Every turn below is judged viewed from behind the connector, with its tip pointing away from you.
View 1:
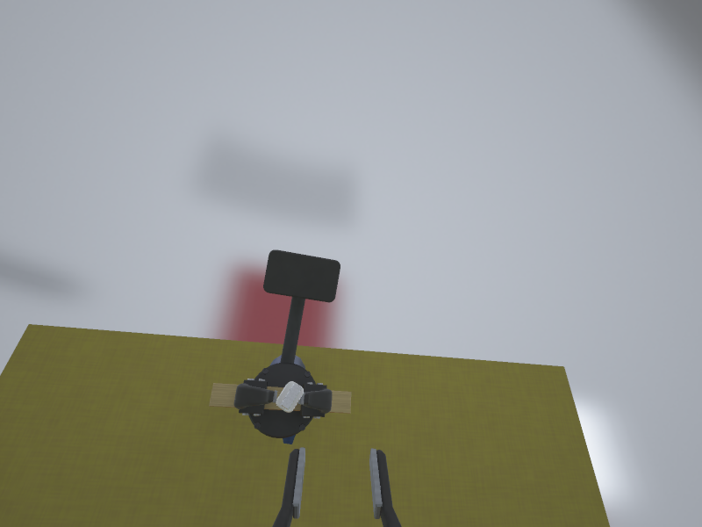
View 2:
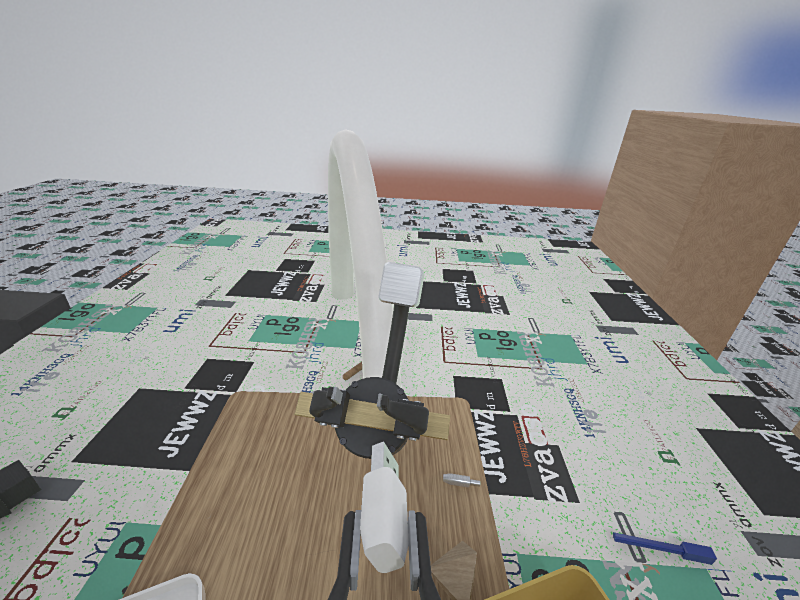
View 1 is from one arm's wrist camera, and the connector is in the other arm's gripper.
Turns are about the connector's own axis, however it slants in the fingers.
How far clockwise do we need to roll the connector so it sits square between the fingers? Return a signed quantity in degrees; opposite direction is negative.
28.3

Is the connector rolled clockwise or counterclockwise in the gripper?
Counterclockwise
